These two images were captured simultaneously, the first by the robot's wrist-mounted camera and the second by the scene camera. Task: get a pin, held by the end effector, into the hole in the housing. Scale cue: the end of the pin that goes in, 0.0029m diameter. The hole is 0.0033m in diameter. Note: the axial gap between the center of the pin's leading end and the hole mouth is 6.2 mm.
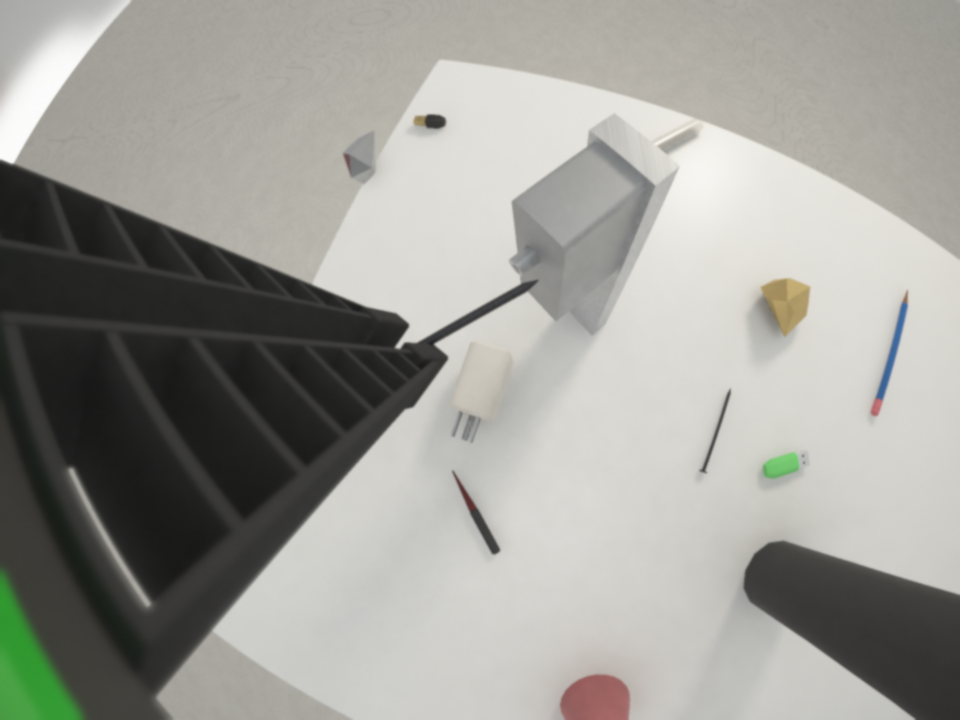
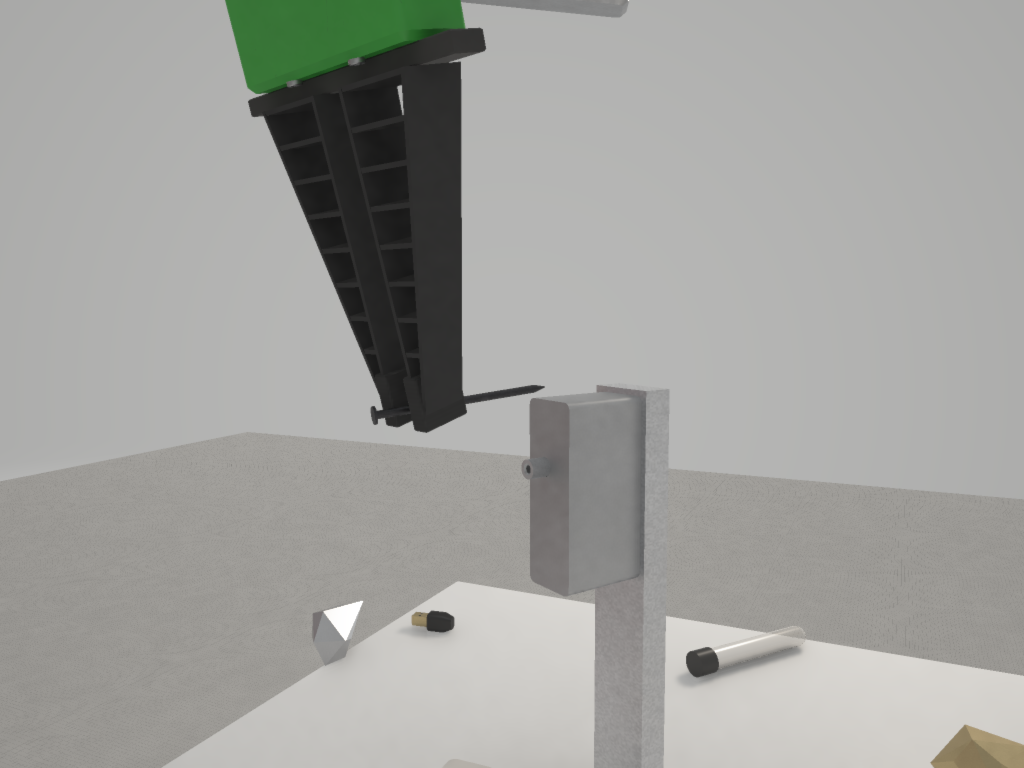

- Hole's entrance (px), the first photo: (515, 268)
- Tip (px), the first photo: (538, 279)
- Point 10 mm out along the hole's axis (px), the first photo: (494, 284)
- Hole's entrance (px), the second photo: (527, 469)
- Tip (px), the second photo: (544, 386)
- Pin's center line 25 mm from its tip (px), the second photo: (481, 397)
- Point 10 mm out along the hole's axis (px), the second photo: (506, 472)
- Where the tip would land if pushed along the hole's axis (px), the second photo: (558, 385)
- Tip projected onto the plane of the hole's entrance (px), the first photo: (555, 266)
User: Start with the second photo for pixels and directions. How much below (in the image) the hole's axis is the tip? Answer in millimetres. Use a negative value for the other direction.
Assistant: -31
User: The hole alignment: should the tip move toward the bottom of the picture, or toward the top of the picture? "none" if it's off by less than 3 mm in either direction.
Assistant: Down
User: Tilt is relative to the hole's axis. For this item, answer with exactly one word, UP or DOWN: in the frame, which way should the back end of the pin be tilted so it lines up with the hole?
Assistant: UP
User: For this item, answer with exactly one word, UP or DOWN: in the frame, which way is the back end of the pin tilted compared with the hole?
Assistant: DOWN
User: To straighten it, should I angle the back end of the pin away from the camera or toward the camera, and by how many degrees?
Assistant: Toward the camera, 13.9 degrees
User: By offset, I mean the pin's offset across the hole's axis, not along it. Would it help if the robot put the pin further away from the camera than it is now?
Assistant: Yes
